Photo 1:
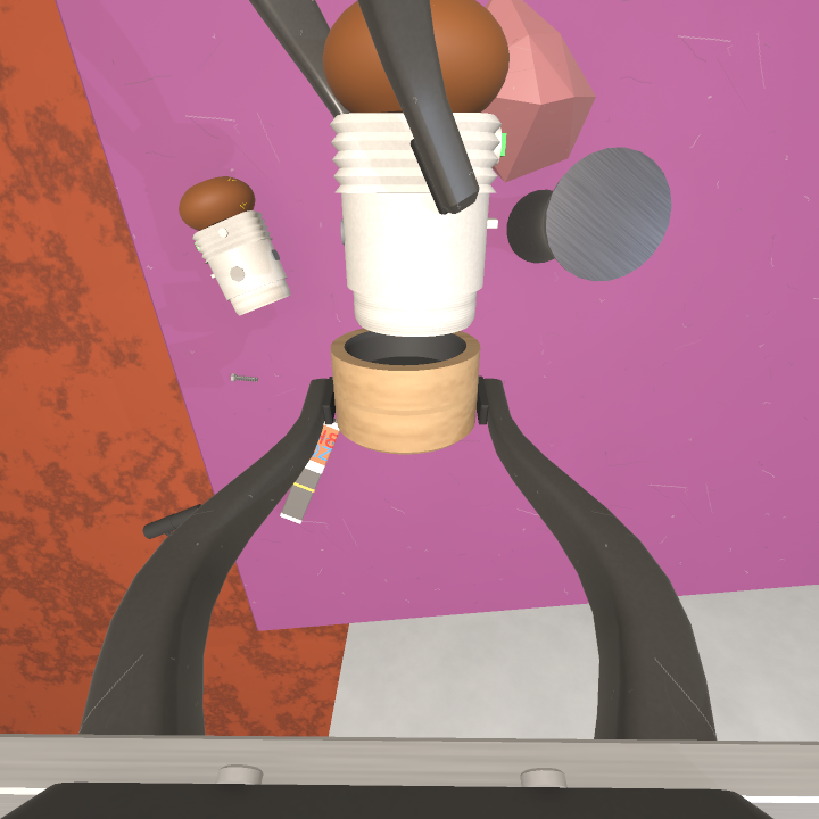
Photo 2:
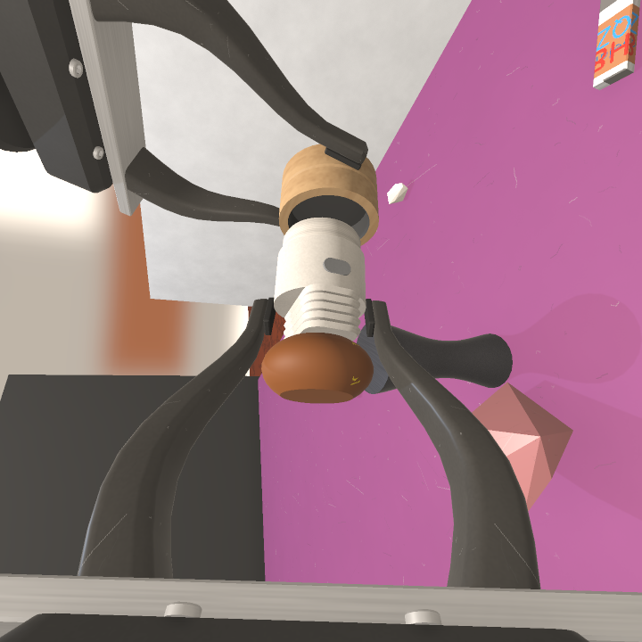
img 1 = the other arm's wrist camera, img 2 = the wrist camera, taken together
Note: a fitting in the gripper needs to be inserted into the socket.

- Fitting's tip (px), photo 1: [414, 319]
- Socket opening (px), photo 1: [405, 343]
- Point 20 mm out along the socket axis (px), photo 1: [404, 269]
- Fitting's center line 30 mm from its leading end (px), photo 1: [415, 194]
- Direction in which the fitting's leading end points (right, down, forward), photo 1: [0.00, 0.89, 0.45]
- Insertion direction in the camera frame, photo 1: [0.01, 0.90, 0.44]
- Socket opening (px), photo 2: [328, 224]
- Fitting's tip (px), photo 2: [322, 241]
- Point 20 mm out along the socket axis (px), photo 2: [327, 265]
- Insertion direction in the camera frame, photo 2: [0.02, -0.92, 0.40]
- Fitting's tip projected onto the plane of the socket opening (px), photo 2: [322, 227]
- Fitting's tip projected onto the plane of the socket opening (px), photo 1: [414, 345]

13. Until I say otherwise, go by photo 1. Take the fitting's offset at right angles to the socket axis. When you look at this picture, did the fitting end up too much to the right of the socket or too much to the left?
right

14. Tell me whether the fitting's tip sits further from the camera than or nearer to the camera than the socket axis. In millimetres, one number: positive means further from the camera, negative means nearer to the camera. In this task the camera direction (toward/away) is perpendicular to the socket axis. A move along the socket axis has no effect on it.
-1.9

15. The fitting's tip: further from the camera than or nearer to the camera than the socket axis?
Nearer

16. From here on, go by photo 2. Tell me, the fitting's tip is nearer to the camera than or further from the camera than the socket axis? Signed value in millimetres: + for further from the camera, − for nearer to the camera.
1.8
